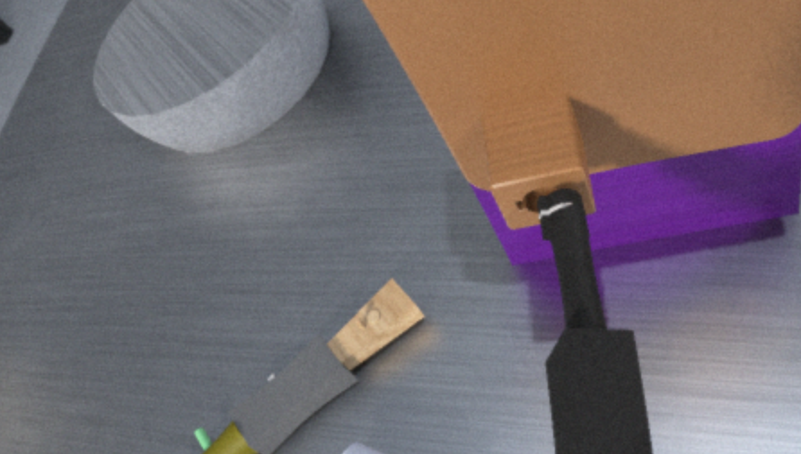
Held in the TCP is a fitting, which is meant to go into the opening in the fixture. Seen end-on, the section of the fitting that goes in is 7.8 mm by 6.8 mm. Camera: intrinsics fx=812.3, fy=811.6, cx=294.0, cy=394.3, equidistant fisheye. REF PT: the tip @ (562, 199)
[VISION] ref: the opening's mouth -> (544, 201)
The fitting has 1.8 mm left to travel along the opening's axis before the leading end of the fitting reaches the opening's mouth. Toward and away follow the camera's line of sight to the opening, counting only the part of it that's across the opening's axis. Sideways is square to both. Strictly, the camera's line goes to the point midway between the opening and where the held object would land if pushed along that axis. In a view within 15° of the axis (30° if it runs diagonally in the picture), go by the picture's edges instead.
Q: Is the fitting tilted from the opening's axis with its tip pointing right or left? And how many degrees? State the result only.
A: left, 2 deg
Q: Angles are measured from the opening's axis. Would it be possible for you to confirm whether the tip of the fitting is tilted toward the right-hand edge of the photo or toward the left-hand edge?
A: It is tilted toward the left-hand edge.
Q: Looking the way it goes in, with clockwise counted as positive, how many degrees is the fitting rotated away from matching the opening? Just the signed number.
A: +27
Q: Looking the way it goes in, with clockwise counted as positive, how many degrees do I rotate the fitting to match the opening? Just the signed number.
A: -27
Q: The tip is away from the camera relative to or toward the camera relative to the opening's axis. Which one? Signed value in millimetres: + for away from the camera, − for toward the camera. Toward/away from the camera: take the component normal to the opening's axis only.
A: -2
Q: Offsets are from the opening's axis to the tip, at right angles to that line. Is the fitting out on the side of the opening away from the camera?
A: No
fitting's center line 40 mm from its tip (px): (598, 421)
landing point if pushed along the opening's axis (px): (561, 191)
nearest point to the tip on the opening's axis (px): (545, 209)
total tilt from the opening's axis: 2 deg
